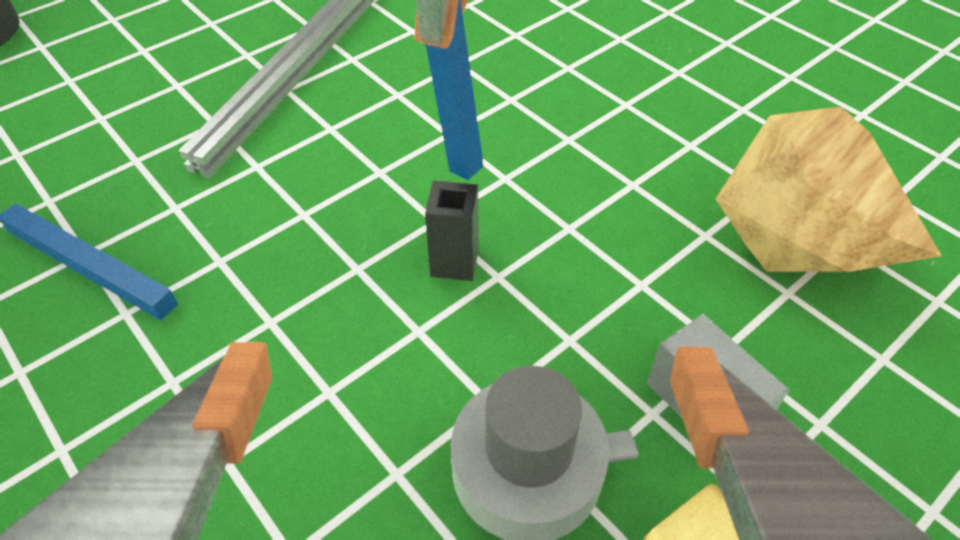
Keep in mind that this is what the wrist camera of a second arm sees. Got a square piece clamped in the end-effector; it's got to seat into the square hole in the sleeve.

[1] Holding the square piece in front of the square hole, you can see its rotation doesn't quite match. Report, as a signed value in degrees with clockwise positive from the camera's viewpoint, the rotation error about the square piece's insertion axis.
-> +31 degrees
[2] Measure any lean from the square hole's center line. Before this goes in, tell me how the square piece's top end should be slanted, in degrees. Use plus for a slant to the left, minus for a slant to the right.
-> -6°
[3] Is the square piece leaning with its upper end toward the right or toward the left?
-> Its upper end is leaning toward the left.
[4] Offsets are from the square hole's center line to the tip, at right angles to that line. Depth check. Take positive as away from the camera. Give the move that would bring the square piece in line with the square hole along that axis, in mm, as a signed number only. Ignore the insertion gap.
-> -8
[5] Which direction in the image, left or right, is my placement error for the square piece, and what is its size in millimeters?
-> Right, 5 mm
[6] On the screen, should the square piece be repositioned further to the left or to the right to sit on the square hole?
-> It should be repositioned further to the left.
